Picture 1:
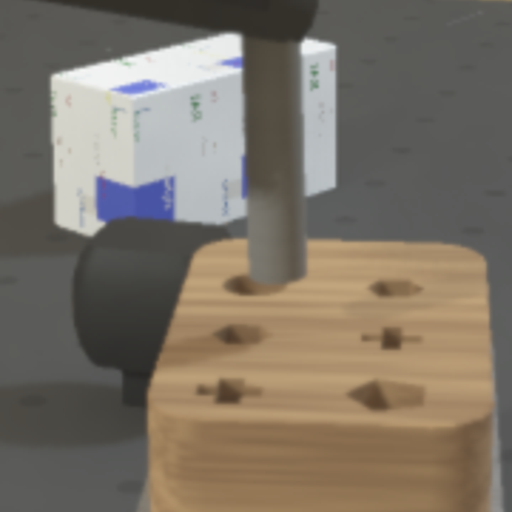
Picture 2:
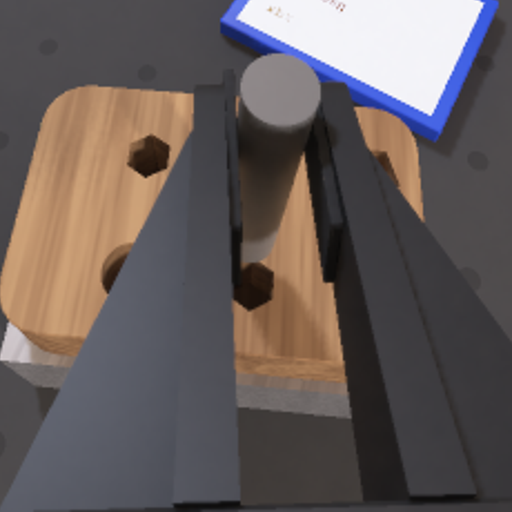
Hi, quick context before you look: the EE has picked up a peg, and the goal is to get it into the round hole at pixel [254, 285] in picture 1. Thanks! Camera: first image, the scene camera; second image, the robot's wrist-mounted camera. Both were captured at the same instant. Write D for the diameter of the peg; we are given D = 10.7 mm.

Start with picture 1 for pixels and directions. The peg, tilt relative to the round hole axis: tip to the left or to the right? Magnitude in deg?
Right, 2 deg
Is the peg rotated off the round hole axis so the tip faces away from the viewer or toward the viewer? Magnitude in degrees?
Away, 2 deg
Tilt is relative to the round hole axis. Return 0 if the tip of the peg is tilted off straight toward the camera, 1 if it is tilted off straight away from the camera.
1
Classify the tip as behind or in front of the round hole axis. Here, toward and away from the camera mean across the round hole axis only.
In front
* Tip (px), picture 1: (278, 273)
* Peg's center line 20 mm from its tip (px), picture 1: (275, 169)
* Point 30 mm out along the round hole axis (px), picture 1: (254, 137)
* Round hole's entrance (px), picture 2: (130, 272)
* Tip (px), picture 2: (249, 236)
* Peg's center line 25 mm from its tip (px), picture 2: (258, 196)
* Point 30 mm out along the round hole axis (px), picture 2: (113, 227)
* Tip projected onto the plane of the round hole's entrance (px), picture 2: (248, 253)
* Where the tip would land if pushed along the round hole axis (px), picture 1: (278, 333)
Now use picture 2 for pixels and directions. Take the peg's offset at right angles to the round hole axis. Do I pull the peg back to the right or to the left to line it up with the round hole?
left
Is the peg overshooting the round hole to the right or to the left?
right
